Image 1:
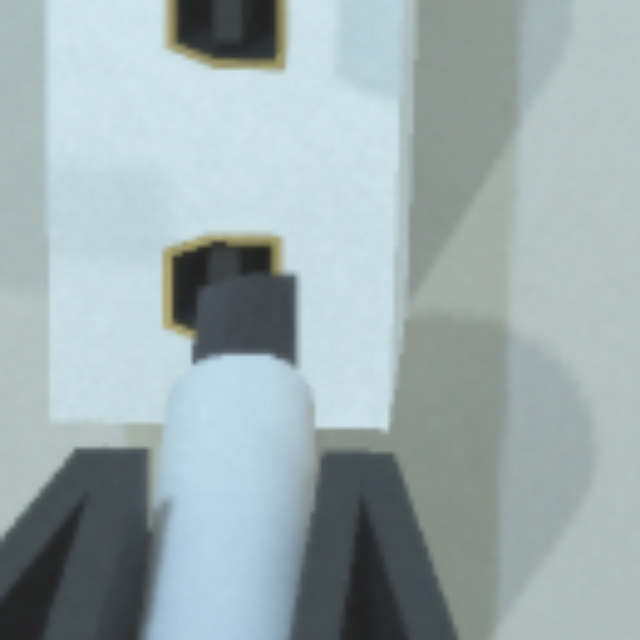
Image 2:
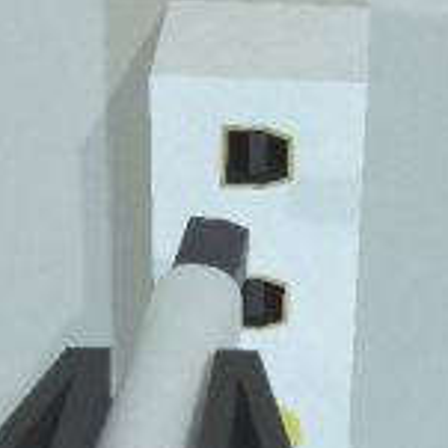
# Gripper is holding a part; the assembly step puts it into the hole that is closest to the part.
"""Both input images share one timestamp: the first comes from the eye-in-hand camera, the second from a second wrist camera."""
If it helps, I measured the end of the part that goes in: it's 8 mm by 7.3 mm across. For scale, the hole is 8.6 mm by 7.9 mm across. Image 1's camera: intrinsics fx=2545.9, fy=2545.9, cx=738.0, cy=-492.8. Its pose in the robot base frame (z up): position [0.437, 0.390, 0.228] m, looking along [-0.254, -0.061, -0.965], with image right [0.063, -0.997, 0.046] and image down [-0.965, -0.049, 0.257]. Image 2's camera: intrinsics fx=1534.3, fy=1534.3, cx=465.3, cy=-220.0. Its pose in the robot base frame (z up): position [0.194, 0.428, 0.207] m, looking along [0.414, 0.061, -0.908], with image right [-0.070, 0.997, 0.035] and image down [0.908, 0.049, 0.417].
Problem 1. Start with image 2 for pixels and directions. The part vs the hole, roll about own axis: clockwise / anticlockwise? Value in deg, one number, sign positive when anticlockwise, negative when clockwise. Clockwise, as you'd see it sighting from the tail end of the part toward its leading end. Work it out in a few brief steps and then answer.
Across its leading end, its midline runs from (190, 242) to (248, 246)
Matched to the hole, that would run from (190, 241) to (248, 247)
So it's rolled about 1° anticlockwise
Answer: 1
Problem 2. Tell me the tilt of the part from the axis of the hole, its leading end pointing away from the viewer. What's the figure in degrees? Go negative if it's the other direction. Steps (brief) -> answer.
Leading end at (219, 244)
30 mm back along its center line: (163, 420)
If it were straight, that would be at (188, 439)
The difference has a component of 14.9 px toward the viewer
At about 6.92 px/mm, that's 14.9 / 6.92 = 2.2 mm
Its tail end leans asin(2.2 / 30) = 4° that way, so its leading end points away from the viewer
Answer: 4
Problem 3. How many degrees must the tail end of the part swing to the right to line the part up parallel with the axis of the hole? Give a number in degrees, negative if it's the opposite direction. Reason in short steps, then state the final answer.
Leading end at (219, 244)
30 mm back along its center line: (163, 420)
If it were straight, that would be at (188, 439)
The difference has a component of 27.8 px to the left
At about 9.53 px/mm, that's 27.8 / 9.53 = 2.9 mm
Its tail end leans asin(2.9 / 30) = 6° that way, so its leading end points to the right
Answer: 6
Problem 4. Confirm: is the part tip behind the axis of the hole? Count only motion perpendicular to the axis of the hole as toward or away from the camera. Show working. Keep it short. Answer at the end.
Image 2: leading end at (219, 244), hole at (257, 157)
Image 1: leading end at (249, 317), hole at (222, 290)
Let g be the gap along the axis, d the offset away from image 2's camera, and s the offset to the right in image 2
s ≈ -3.0 mm
In image 2 it looks 10.8 mm out along the axis: 0.63 g + 0.78 d + 0.01 s = 10.8
In image 1 it looks 1.4 mm out along the axis: 0.54 g - 0.84 d + 0.09 s = 1.4
Solving: g = 10.9 mm, d = 5.0 mm
Answer: Yes
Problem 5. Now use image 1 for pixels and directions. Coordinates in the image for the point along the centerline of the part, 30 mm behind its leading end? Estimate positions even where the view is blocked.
(226, 614)
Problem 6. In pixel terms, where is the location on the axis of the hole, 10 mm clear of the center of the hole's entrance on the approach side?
(202, 363)
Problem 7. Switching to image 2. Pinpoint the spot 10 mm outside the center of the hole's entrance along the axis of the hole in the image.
(249, 209)
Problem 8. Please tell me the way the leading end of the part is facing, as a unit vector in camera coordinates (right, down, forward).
[0.05, -0.33, 0.94]
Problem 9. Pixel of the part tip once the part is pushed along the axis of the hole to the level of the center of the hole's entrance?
(228, 186)
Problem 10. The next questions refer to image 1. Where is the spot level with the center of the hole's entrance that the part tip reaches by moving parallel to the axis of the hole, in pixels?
(268, 238)
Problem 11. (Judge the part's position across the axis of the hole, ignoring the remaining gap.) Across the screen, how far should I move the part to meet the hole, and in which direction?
2.5 mm to the left
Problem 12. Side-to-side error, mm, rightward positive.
2.5 mm
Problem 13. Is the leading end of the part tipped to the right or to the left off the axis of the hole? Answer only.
Left
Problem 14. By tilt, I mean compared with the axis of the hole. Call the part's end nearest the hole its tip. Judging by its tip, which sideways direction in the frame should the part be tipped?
Right
